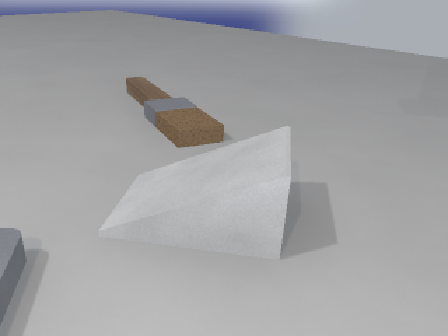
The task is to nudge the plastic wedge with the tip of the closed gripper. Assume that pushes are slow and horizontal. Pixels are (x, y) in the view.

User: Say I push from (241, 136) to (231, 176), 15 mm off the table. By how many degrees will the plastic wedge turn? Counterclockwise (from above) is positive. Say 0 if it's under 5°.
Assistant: 0
